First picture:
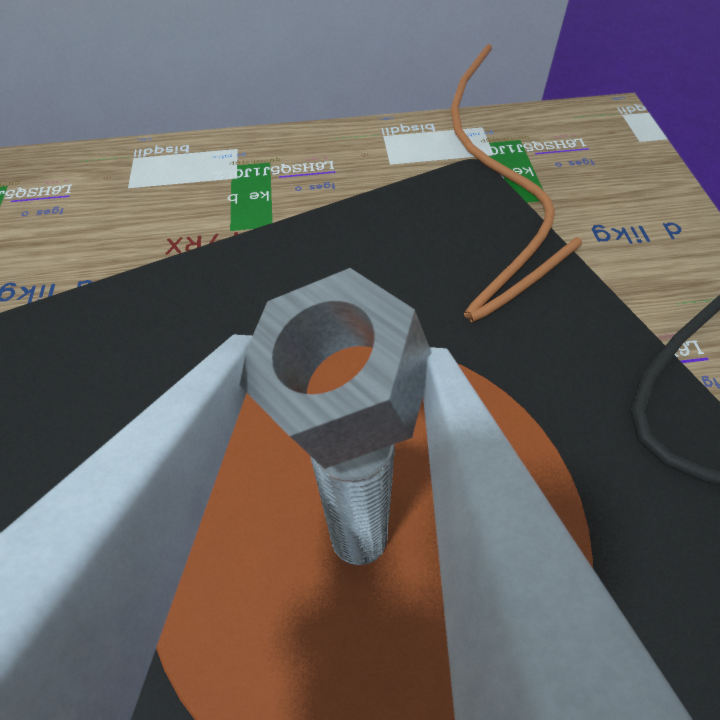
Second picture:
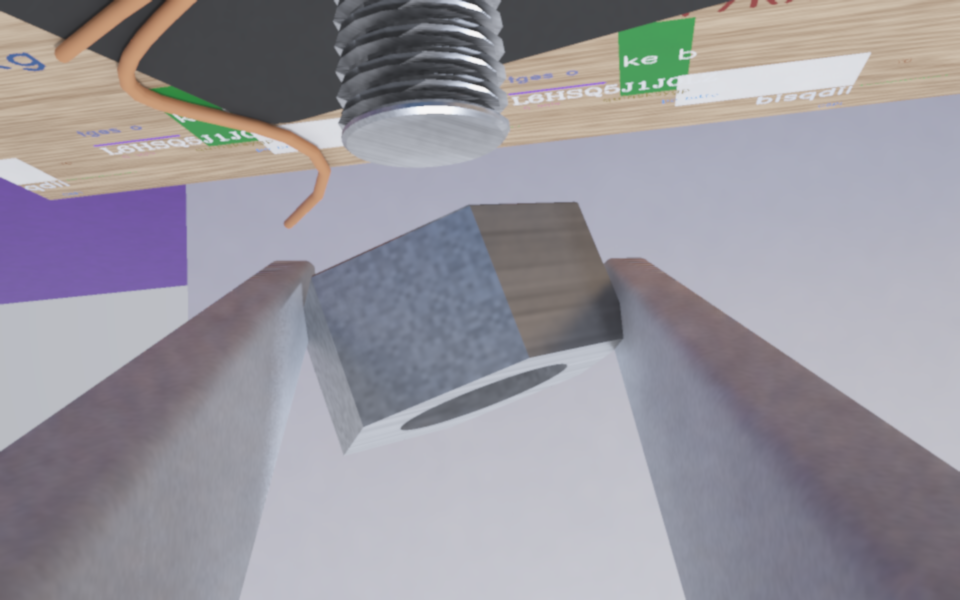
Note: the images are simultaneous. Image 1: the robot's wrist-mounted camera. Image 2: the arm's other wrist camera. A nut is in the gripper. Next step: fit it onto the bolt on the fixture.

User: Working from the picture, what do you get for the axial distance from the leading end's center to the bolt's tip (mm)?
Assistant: 15.7

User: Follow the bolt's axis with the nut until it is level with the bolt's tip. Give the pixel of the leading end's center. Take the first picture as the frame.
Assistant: (353,415)

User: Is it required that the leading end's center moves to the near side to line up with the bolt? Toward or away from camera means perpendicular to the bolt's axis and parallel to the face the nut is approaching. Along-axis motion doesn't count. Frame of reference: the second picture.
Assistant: yes

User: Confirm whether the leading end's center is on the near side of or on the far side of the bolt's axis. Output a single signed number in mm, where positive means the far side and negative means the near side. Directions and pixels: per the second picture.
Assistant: +7.2

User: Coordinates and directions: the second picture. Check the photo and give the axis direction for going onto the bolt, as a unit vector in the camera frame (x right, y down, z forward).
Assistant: [-0.07, -0.98, 0.18]

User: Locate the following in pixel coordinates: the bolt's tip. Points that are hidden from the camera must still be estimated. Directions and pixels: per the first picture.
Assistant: (351,439)

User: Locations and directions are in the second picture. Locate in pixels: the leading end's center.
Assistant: (433,264)

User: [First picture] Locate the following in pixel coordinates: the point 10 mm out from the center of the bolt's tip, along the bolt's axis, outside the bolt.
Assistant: (350,422)

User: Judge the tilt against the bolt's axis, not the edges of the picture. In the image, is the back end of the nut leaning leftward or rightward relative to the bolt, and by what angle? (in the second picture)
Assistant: Rightward, 17°

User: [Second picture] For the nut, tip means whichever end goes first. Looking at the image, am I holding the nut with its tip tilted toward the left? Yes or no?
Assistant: Yes

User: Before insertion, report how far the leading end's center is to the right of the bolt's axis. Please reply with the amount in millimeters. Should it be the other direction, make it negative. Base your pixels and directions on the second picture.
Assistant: +0.1

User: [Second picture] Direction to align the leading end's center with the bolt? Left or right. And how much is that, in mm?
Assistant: 0.1 mm left

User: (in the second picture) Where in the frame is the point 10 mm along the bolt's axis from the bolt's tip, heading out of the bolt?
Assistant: (429,212)

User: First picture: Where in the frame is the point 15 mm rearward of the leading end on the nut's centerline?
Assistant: (330,357)

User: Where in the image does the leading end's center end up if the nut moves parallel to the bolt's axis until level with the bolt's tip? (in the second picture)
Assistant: (427,159)

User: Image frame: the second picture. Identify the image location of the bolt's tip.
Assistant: (425,142)

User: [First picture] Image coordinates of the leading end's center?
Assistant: (351,387)

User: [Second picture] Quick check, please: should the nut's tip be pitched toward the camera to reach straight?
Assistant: Yes

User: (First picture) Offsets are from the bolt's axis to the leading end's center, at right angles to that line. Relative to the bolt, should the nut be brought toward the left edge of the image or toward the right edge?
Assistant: It should be brought toward the left edge.

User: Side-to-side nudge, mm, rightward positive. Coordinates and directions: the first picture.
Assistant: -0.9 mm
